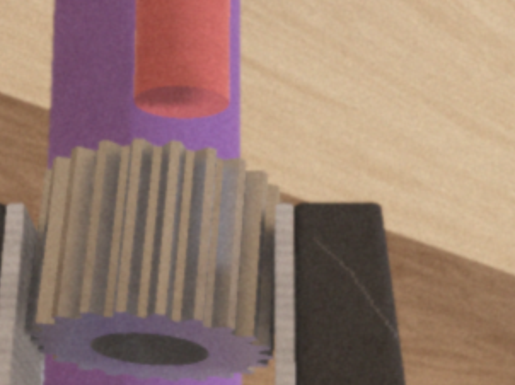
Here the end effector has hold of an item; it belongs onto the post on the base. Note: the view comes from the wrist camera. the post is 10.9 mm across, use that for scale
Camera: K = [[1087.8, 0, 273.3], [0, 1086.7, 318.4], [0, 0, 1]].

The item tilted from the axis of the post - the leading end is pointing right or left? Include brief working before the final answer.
Leading end at (164, 193)
10 mm back along its center line: (156, 282)
If it were straight, that would be at (163, 286)
The difference has a component of 6.8 px left
At about 9.7 px/mm, that's 6.8 / 9.7 = 0.7 mm
Its back end leans asin(0.7 / 10) = 4° that way, so its leading end points right
Final answer: right

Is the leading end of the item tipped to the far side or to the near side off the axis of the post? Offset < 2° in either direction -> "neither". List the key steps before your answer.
If it were straight, the item would be seen about 75° from end-on
It's seen about 66° from end-on
Its back end leans 75 - 66 = 9° to the near side, so its leading end points to the far side
Final answer: far side

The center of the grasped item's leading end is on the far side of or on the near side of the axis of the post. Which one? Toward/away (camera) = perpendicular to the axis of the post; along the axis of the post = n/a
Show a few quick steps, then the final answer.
Leading end at (164, 193), post at (181, 102)
Gap along the axis ≈ 12.6 mm
Pushed straight on, it lands at (166, 79)
Its miss has a component of 23.1 px to the near side
Scale that way ≈ 3.16 px/mm
Offset = 23.1 / 3.16 = 7.3 mm
Final answer: near side

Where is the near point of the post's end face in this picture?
(182, 85)

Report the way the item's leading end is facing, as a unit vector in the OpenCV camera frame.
[0.06, -0.95, 0.30]

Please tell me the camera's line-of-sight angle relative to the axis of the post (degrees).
71

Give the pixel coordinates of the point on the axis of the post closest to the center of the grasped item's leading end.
(180, 210)

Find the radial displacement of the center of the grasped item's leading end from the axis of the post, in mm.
7.5
